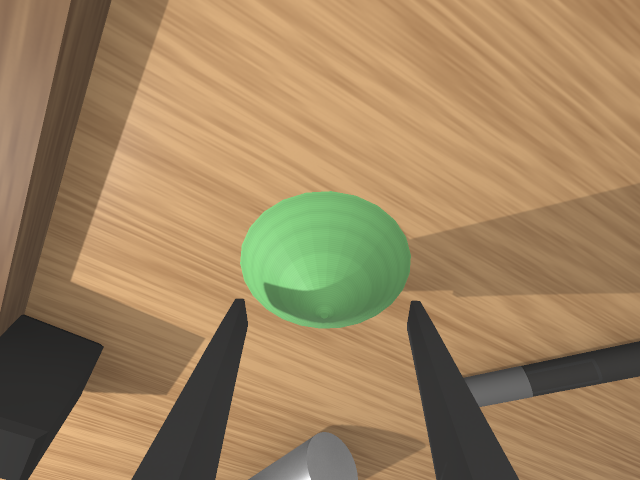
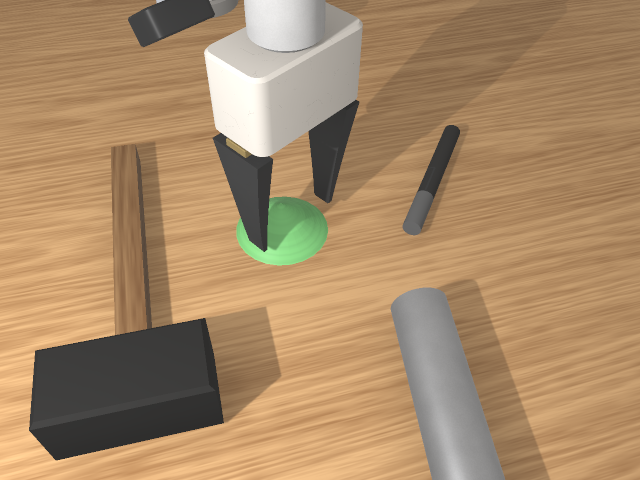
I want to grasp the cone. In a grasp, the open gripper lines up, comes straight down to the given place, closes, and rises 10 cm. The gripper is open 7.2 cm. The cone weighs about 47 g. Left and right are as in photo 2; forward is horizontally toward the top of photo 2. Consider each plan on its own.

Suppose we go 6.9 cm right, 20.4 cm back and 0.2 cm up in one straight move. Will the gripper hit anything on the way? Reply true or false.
true

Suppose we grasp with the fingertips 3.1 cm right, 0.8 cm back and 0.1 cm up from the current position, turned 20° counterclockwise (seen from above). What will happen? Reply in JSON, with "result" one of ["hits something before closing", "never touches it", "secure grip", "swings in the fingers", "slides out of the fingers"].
{"result": "never touches it"}

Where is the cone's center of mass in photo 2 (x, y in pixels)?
[281, 222]

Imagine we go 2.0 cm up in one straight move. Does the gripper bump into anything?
No.

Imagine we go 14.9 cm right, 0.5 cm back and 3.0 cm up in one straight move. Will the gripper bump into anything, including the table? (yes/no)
no
